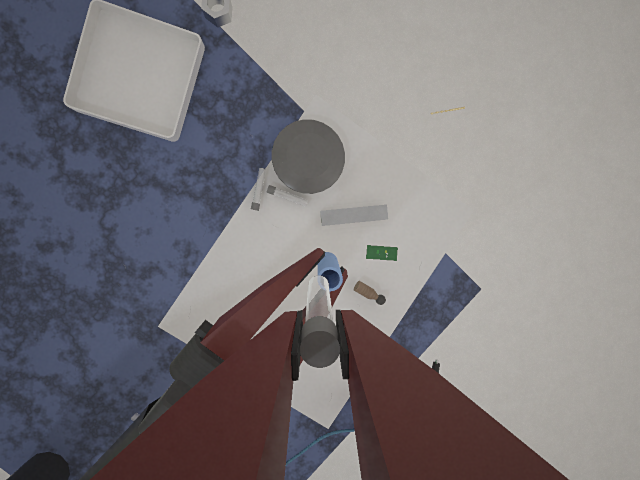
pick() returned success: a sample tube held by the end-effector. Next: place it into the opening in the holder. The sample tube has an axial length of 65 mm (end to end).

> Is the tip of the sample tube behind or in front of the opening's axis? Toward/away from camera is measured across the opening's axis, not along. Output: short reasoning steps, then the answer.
Tip at [318, 284], opening at [330, 279]
Gap along the axis ≈ 23.7 mm
Pushed straight in, it lands at [318, 272]
Its miss has a component of 8.1 px toward the viewer
Scale that way ≈ 1.58 px/mm
Offset = 8.1 / 1.58 = 5.1 mm
Answer: in front

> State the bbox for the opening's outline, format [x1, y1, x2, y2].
[320, 269, 339, 288]

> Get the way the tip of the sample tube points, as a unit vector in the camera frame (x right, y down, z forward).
[-0.01, -0.17, 0.98]

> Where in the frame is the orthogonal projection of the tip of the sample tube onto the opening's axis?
[332, 292]
